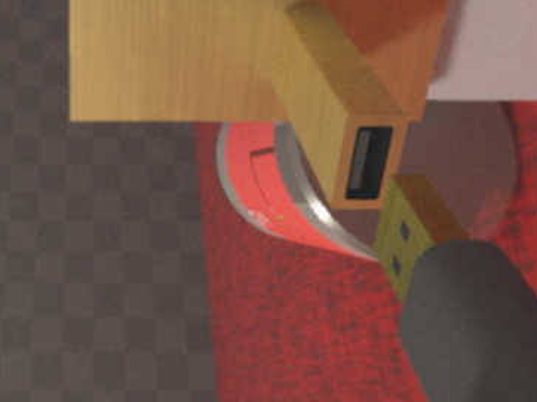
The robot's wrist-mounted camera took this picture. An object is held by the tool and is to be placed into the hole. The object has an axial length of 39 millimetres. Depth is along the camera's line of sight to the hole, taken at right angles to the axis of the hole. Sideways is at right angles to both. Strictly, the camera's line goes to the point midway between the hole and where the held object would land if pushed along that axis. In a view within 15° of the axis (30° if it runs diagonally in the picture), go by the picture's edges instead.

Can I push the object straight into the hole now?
Yes. It's lined up and straight, so push it straight in.
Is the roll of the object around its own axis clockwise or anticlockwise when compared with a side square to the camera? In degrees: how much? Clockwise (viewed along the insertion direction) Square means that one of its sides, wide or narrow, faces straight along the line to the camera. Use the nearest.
clockwise, 33 degrees
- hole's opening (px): x=368, y=164
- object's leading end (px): x=398, y=212
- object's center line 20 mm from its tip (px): x=491, y=366
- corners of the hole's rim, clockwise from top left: x=357, y=126, x=394, y=126, x=378, y=200, x=343, y=199
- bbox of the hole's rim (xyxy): [343, 126, 394, 200]
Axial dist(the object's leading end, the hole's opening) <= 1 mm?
no
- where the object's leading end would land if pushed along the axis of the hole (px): x=369, y=164
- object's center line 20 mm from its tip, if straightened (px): x=490, y=366
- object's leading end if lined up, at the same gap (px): x=397, y=212
